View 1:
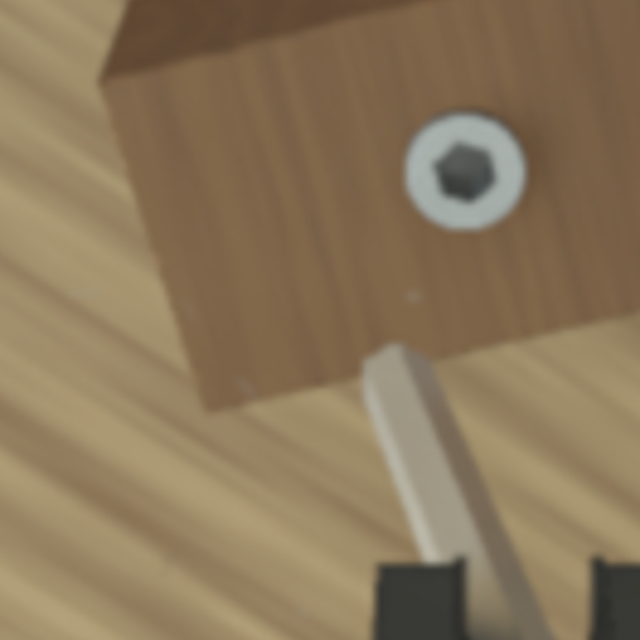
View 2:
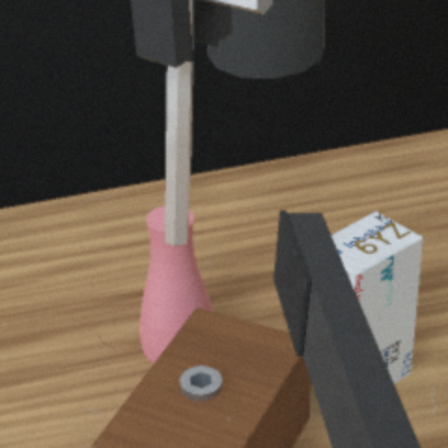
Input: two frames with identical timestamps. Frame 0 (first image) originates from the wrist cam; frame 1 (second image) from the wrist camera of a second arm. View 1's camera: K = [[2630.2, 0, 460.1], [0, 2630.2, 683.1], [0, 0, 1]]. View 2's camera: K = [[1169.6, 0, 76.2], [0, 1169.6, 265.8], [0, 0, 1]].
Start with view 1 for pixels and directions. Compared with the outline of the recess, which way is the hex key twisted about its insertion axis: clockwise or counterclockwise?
It's twisted clockwise.
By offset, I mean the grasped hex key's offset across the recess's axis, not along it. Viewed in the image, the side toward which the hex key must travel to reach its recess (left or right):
Right
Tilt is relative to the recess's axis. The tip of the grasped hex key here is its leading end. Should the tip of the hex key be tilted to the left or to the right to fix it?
The tip should be tilted to the right.
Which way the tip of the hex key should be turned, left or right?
It should be turned to the right.
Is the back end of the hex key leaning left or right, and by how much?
Right, 9°
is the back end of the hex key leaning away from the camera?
no
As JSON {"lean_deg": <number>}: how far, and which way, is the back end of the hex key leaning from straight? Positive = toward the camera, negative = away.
{"lean_deg": 3}
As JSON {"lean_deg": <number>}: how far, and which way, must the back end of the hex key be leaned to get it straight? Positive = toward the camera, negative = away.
{"lean_deg": -3}
